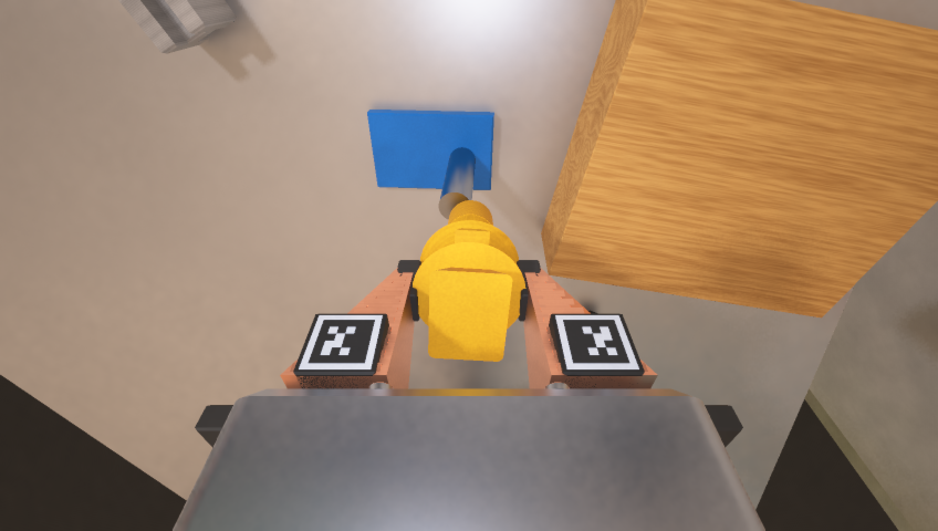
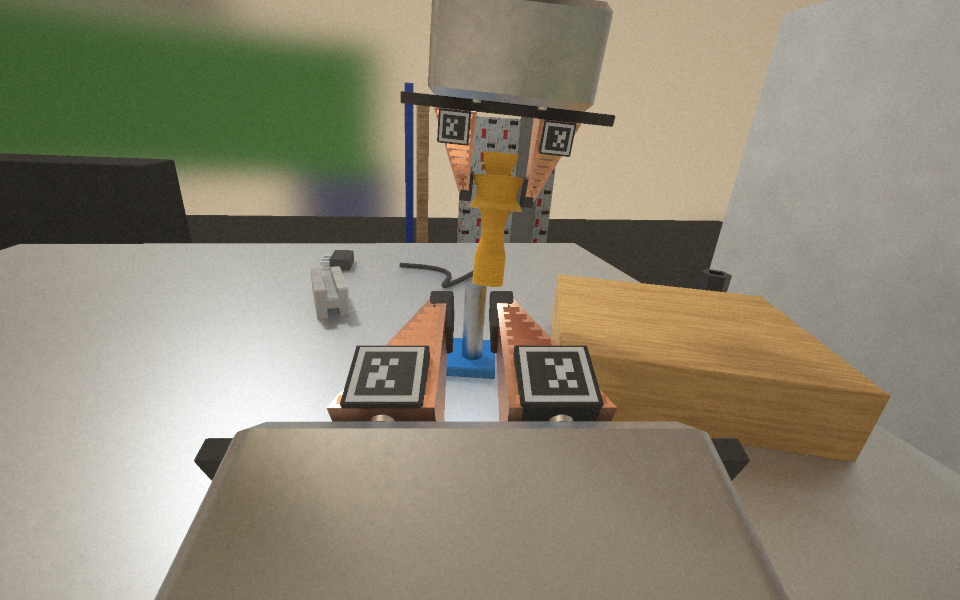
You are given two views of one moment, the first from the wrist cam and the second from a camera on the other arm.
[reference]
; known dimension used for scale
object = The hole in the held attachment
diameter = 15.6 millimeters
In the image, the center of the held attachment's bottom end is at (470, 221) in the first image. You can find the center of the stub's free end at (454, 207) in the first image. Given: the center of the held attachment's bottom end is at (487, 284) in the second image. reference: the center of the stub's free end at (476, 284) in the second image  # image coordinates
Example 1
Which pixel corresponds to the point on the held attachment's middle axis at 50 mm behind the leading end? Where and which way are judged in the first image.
(469, 271)
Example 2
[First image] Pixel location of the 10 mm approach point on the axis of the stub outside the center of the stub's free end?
(453, 218)
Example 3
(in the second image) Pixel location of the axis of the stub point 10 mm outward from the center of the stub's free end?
(476, 270)
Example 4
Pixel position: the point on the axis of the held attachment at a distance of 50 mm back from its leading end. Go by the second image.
(495, 204)
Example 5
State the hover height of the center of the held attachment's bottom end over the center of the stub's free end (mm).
2.8 mm
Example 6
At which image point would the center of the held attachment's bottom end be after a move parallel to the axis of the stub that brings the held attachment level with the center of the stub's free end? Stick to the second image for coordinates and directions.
(487, 288)
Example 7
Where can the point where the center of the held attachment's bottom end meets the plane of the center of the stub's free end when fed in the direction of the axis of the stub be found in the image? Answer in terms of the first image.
(471, 218)
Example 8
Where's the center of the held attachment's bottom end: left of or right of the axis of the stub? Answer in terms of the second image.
right
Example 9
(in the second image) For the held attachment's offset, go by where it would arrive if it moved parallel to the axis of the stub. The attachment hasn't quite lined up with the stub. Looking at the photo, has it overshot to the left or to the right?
It has overshot to the right.
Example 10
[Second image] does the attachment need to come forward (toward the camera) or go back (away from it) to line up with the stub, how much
back, 5.4 mm
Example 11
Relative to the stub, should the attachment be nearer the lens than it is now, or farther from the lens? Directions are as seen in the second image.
Farther
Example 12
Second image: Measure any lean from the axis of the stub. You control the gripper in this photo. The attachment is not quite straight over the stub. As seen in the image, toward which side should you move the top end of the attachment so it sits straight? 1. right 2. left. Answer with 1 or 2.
2
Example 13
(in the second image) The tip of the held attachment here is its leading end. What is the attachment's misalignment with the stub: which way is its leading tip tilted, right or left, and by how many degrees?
Left, 2 degrees
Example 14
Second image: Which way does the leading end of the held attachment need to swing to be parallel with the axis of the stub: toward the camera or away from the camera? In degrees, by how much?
away, 12°
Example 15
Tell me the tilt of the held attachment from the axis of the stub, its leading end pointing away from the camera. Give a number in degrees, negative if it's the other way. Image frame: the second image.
-12
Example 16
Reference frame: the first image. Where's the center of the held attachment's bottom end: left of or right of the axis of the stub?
right
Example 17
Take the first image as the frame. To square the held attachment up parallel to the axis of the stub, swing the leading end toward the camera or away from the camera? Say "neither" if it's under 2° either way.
toward
